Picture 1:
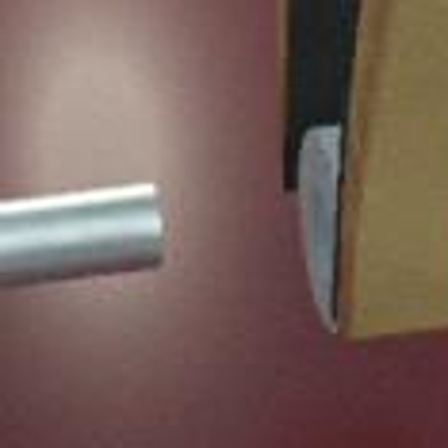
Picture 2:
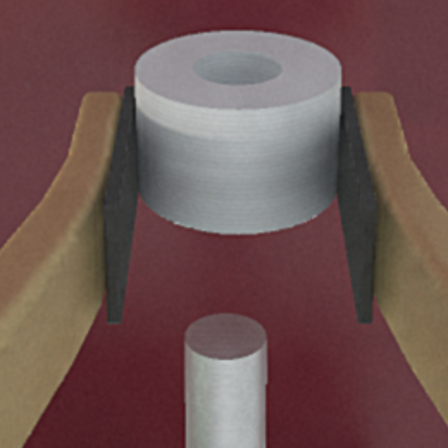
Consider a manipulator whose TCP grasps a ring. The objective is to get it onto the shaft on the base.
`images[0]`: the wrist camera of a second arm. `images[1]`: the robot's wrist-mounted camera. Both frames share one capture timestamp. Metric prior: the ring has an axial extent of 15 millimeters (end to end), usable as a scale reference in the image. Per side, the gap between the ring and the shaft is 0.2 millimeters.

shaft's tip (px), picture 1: [155, 225]
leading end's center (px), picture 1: [320, 231]
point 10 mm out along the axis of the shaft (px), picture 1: [240, 214]
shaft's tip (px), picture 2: [225, 336]
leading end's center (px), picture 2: [237, 185]
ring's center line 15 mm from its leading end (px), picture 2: [238, 70]
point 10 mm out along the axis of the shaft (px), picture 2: [225, 265]
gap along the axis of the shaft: 19 mm
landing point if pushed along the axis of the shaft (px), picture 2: [237, 322]
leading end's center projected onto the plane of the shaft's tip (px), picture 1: [158, 253]
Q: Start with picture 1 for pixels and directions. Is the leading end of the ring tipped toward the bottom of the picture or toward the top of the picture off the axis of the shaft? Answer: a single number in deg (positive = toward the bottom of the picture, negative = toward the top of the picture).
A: 0
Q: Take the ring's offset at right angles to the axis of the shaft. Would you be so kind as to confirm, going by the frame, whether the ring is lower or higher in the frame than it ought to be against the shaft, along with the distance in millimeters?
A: Lower, 3 mm
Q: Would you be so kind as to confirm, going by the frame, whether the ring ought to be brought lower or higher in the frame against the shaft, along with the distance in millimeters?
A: Higher, 3 mm
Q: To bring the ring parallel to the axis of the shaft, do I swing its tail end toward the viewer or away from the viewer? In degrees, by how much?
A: 0 degrees
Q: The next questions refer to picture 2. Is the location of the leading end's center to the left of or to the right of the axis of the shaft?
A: right
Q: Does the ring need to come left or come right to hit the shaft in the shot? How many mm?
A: Left, 1 mm
